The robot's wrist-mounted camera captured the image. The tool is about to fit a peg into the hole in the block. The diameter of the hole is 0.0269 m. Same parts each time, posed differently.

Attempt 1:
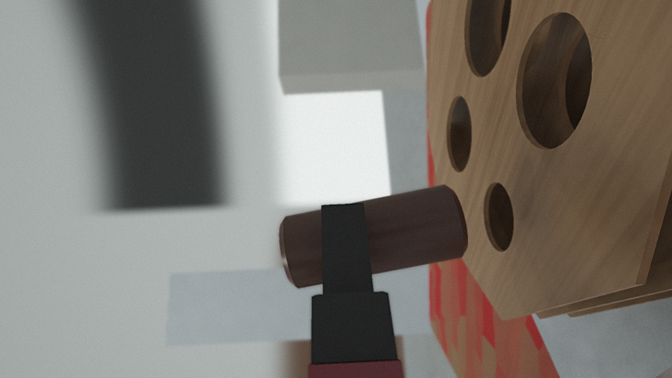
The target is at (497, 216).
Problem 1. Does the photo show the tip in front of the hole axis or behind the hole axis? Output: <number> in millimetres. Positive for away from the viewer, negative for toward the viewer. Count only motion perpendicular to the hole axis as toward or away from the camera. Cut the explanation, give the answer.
-19
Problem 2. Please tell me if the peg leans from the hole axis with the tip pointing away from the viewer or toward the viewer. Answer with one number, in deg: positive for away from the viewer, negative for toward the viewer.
-4
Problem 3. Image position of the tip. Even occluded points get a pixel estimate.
(456, 219)
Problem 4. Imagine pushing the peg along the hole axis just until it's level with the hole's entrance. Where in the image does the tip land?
(520, 216)

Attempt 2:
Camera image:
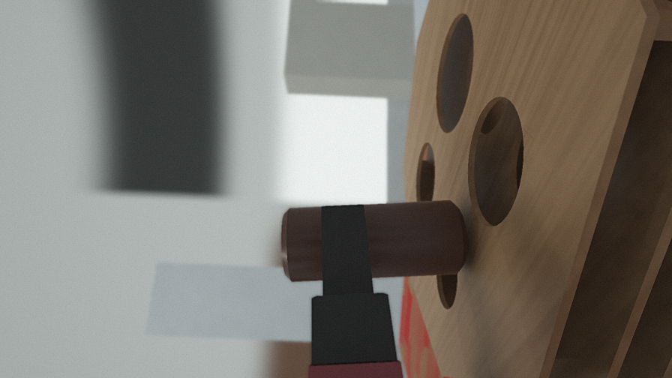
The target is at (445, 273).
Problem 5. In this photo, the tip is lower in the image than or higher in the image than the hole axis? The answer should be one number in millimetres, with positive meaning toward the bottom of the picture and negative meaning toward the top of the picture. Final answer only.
-14
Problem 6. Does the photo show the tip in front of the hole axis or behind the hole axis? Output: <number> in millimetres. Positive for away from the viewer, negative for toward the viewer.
-21
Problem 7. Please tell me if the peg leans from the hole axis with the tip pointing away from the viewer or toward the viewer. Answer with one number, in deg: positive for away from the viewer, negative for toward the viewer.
-1
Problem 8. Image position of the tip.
(456, 236)
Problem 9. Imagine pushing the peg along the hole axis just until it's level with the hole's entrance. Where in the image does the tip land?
(464, 236)
